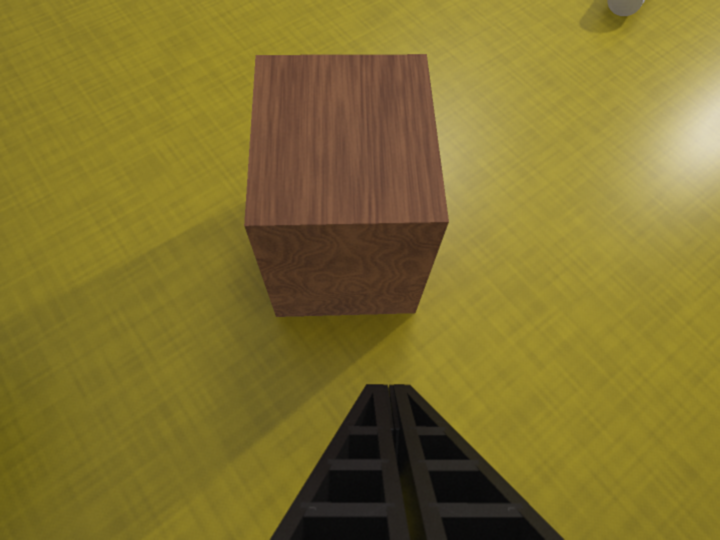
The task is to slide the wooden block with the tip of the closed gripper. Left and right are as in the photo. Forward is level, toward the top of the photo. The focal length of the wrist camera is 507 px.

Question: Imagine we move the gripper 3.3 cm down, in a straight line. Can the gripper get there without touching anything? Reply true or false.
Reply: true

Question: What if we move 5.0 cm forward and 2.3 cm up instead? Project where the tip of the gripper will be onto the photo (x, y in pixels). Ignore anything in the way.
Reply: (389, 179)

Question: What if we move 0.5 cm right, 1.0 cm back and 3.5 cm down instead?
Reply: (397, 465)

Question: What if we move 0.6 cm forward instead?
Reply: (386, 383)

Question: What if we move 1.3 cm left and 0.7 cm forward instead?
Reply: (333, 381)

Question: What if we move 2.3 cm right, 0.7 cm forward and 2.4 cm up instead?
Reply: (507, 352)

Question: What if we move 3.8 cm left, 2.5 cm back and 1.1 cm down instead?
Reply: (222, 526)
